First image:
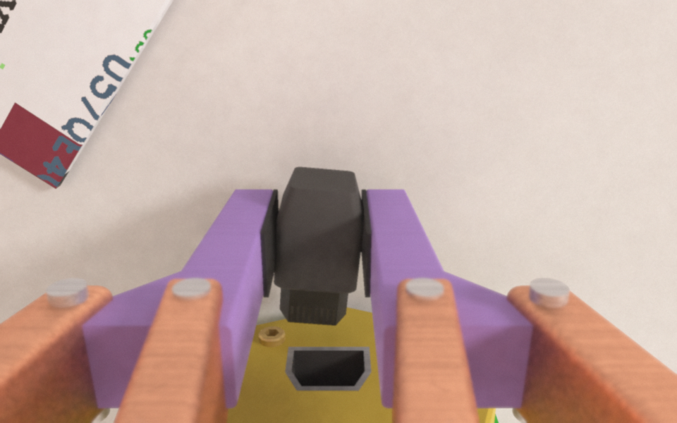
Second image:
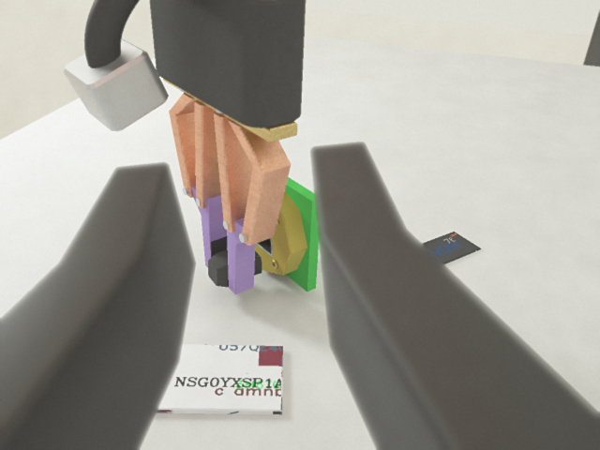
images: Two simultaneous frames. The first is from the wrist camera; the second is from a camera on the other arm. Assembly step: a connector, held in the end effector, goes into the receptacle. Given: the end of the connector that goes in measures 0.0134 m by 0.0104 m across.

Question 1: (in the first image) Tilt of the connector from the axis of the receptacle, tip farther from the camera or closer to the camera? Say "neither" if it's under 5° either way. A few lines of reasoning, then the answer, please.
Tip at x=313, y=309
20 mm back along its center line: x=320, y=220
If it were straight, that would be at x=311, y=218
The difference has a component of 1.2 px closer to the camera
At about 2.03 px/mm, that's 1.2 / 2.03 = 0.6 mm
Its rear end leans asin(0.6 / 20) = 2° that way, so its tip points farther from the camera
=> neither
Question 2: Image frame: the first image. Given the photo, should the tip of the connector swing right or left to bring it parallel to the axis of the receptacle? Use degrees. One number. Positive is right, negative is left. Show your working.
Tip at x=313, y=309
20 mm back along its center line: x=320, y=220
If it were straight, that would be at x=311, y=218
The difference has a component of 9.4 px right
At about 5.29 px/mm, that's 9.4 / 5.29 = 1.8 mm
Its rear end leans asin(1.8 / 20) = 5° that way, so its tip points left
=> 5
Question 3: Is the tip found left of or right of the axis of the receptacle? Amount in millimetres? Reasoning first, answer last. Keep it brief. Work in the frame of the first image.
Tip at x=313, y=309, receptacle at x=328, y=367
Gap along the axis ≈ 7.6 mm
Pushed straight in, it lands at x=313, y=341
Its miss has a component of 14.4 px left
Scale that way ≈ 5.0 px/mm
Offset = 14.4 / 5.0 = 2.9 mm
=> 2.9 mm left
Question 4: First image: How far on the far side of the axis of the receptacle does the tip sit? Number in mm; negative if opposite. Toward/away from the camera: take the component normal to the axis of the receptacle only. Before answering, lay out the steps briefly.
The first image: tip at x=313, y=309, receptacle at x=328, y=367
The second image: tip at x=256, y=259, receptacle at x=264, y=240
Let g be the gap along the axis, d the offset away from the first image's camera, and s the offset to the right in the first image
s ≈ -2.9 mm
In the first image it looks 11.3 mm out along the axis: 0.8 g + 0.6 d + 0.01 s = 11.3
In the second image it looks 8.7 mm across the axis (down is positive): 0.8 d - 0.6 s = 8.7
Solving: g = 7.6 mm, d = 8.7 mm
=> 8.7
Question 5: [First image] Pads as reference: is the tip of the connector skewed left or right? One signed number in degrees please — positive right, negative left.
-5
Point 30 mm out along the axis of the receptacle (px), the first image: x=327, y=225
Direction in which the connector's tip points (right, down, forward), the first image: [-0.09, 0.91, 0.39]
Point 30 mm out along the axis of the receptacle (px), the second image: x=220, y=257
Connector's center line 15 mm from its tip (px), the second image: x=233, y=266
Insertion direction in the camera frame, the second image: [0.79, -0.30, 0.54]
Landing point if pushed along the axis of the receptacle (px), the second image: x=267, y=255
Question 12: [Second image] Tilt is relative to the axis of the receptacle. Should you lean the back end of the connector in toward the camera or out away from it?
toward
